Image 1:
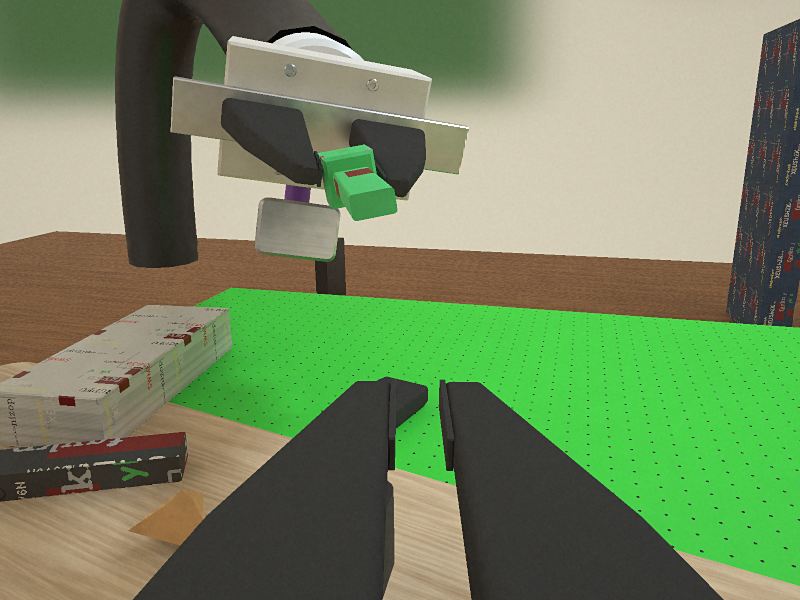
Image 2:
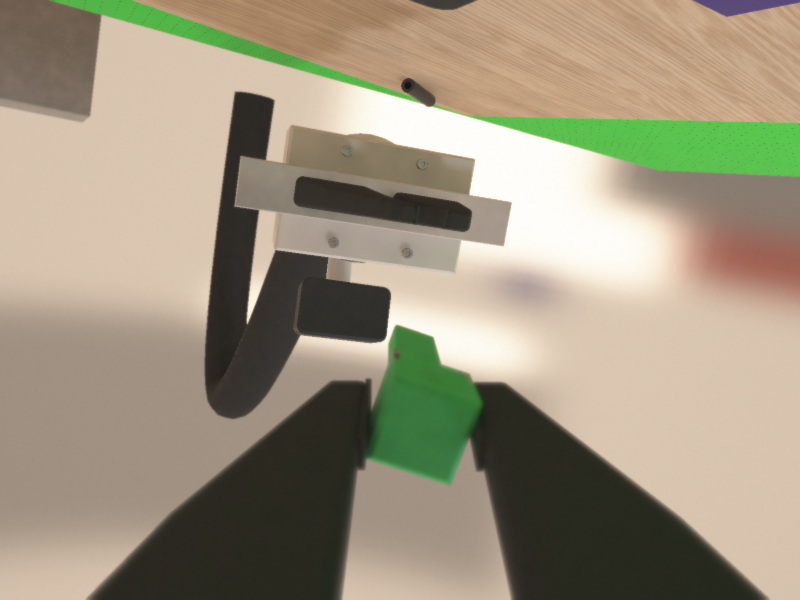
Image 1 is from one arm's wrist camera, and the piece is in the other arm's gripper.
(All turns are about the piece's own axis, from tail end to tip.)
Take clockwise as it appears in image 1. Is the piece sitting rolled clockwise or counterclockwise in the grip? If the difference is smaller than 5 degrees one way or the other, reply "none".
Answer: counterclockwise
